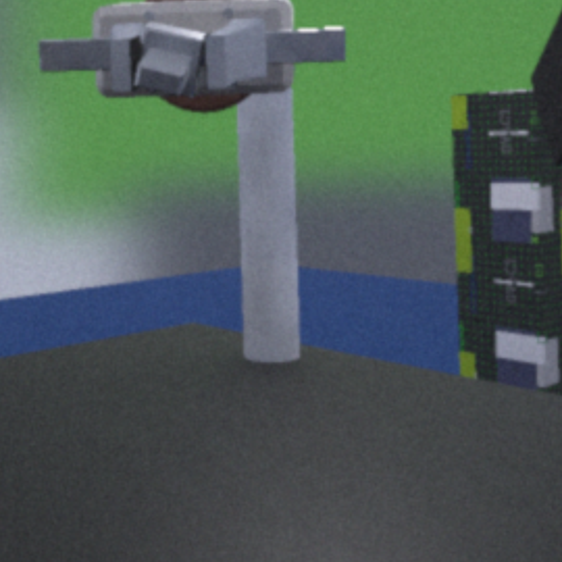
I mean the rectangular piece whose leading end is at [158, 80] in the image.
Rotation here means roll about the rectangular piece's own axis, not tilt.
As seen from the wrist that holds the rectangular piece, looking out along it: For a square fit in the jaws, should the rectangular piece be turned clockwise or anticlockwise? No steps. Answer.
clockwise

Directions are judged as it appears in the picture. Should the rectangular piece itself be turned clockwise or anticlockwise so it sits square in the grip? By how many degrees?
anticlockwise, 15°
